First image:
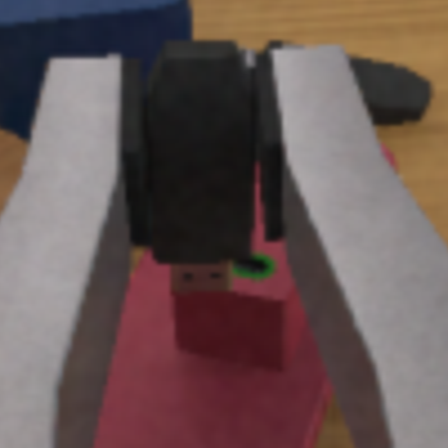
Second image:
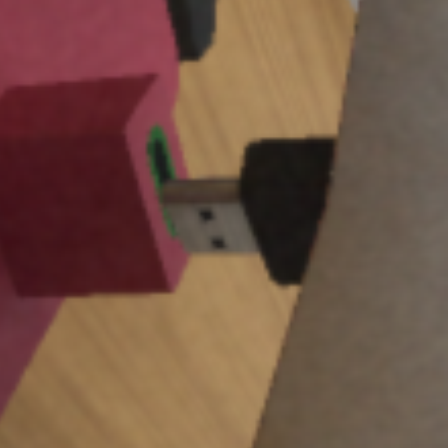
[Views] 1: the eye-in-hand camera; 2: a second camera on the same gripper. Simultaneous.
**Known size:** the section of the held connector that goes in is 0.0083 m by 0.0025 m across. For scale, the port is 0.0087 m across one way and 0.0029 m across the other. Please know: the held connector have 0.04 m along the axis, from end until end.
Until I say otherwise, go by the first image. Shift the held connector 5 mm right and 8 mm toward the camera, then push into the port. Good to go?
No. That move goes the wrong way. Tilt the held connector's back end 2° left, pivoting on its leading end. Turn it 20° clockwise, as seen from its back end. Move the held connector 5 mm right and 8 mm away from the camera. Then slide it straight in.
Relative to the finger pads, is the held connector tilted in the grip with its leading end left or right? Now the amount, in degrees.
Left, 2°
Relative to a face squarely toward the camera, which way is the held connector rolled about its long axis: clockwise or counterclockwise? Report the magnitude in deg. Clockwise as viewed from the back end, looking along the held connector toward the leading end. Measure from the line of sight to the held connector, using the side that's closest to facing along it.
Counterclockwise, 2°
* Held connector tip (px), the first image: [202, 286]
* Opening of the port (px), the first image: [237, 262]
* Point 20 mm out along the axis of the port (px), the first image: [233, 155]
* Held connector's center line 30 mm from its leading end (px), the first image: [201, 113]
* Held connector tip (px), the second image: [175, 218]
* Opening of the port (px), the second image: [166, 182]
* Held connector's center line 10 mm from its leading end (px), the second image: [296, 214]
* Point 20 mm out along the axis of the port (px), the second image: [388, 167]
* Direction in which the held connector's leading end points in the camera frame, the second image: [-1.00, 0.05, 0.06]
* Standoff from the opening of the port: 4 mm
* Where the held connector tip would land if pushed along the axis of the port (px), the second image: [128, 220]
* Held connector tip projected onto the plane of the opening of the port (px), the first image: [203, 307]
